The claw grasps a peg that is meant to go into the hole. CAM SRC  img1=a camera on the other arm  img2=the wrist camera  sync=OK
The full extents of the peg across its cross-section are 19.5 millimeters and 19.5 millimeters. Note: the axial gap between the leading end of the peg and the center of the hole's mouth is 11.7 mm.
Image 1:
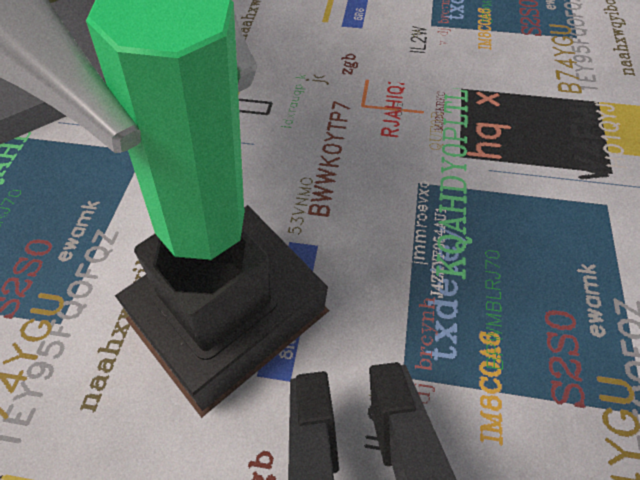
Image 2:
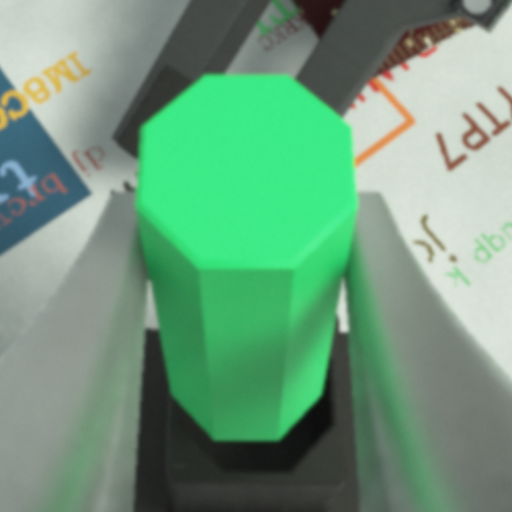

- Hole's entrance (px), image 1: [201, 252]
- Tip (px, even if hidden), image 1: [200, 223]
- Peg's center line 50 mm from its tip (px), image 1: [168, 42]
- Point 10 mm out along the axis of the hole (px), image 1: [195, 232]
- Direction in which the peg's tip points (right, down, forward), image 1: [-0.09, 0.53, 0.84]
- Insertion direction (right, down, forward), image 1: [-0.06, 0.50, 0.87]
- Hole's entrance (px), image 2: [256, 389]
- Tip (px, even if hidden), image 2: [246, 364]
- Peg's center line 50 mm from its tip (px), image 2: [246, 193]
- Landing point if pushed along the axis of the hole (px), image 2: [241, 391]
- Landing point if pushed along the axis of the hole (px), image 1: [207, 247]

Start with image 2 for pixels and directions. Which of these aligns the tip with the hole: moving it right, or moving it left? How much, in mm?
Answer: Right, 2.0 mm

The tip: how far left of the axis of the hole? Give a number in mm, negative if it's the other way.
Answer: 2.0

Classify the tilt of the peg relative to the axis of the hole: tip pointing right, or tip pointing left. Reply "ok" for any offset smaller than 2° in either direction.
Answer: Right

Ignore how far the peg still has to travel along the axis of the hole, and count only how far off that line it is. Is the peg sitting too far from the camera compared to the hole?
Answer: No

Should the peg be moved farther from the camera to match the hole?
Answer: Yes

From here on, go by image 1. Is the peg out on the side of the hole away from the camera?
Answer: Yes

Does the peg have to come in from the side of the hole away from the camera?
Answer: Yes

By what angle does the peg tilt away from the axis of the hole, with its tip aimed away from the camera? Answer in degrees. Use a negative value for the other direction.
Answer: -1
